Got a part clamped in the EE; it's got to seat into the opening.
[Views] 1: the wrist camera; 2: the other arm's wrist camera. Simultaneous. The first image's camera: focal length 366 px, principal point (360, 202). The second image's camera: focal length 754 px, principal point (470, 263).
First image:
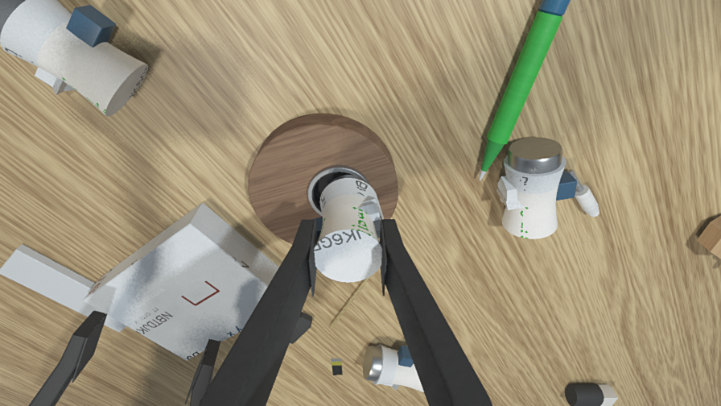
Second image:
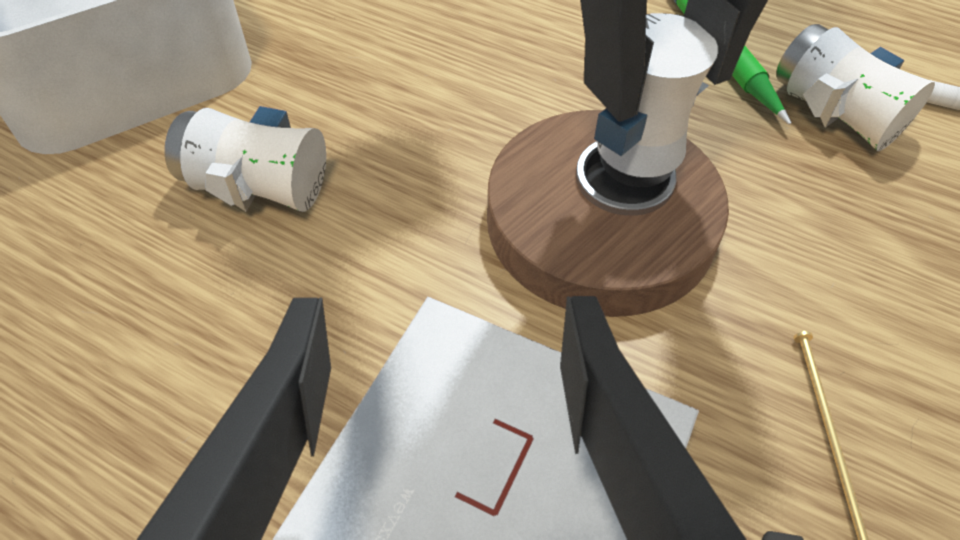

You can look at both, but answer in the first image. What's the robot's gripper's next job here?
Shift the part 5 mm to the left and 2 mm further from the camera. Then push it straight in.
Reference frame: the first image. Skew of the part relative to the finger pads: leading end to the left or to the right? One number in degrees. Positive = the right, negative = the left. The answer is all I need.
0.0
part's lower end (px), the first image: (349, 194)
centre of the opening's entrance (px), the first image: (339, 196)
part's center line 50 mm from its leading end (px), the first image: (348, 254)
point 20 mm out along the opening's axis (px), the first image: (338, 216)
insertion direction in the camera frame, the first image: [-0.02, -0.56, 0.83]
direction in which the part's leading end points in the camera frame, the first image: [-0.02, -0.56, 0.83]
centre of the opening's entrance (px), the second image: (626, 171)
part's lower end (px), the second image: (637, 161)
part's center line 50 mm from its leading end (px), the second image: (664, 48)
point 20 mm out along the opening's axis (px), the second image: (636, 130)
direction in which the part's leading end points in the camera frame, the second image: [0.00, 0.59, 0.81]
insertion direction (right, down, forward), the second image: [0.00, 0.59, 0.81]
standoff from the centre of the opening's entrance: 1 mm
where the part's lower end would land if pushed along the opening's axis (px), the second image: (636, 163)
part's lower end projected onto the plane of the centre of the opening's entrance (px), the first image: (349, 193)
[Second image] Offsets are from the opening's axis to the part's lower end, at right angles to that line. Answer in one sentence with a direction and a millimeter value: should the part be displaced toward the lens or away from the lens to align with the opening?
It should be displaced 5 mm toward the lens.
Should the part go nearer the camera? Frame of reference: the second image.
Yes
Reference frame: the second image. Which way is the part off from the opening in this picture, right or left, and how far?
Right, 3 mm
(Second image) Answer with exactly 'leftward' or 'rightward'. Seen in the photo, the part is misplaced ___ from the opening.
rightward
